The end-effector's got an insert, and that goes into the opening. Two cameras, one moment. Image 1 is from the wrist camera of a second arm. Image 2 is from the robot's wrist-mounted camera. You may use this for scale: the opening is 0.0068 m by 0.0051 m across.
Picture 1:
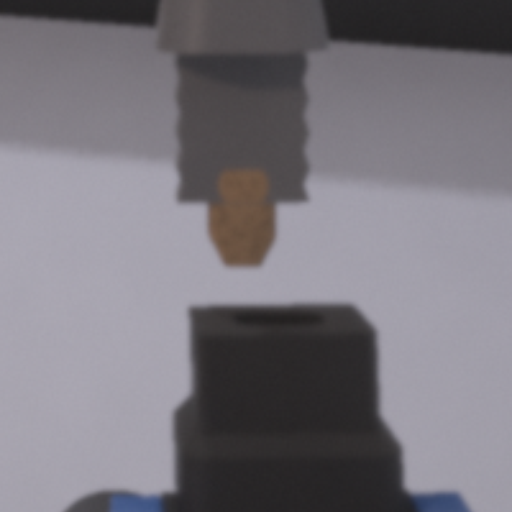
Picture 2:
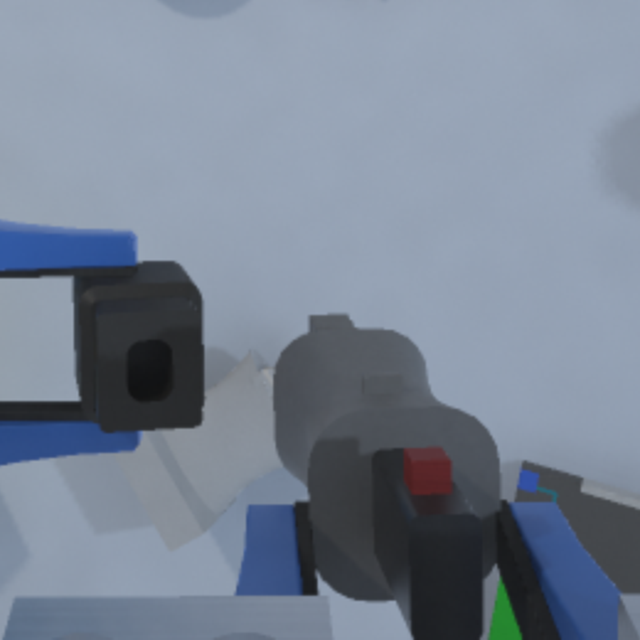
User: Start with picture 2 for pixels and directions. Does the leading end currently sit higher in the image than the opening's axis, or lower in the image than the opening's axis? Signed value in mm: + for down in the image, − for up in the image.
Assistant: -1.5
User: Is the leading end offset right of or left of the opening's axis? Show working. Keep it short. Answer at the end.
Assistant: Leading end at (322, 354), opening at (150, 371)
Gap along the axis ≈ 1.1 mm
Pushed straight in, it lands at (319, 352)
Its miss has a component of 169.9 px right
Scale that way ≈ 8.87 px/mm
Offset = 169.9 / 8.87 = 19.2 mm
=> Right
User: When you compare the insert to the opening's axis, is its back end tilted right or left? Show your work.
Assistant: Leading end at (322, 354)
50 mm back along its center line: (417, 527)
If it were straight, that would be at (480, 517)
The difference has a component of 61.2 px left
At about 13.04 px/mm, that's 61.2 / 13.04 = 4.7 mm
Its back end leans asin(4.7 / 50) = 5° that way, so its leading end points right
=> Left
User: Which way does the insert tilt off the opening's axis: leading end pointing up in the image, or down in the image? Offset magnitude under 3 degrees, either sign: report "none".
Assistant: none
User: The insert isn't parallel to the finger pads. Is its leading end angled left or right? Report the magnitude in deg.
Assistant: 5 degrees left
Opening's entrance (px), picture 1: (278, 318)
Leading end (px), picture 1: (242, 264)
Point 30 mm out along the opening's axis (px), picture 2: (186, 457)
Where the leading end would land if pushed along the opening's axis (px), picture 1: (242, 276)
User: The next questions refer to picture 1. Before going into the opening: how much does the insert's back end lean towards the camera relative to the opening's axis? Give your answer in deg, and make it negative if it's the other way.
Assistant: 5
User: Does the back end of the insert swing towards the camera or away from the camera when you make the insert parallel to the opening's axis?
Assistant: Away
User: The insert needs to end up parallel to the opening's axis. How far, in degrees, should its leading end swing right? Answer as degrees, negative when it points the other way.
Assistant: 1
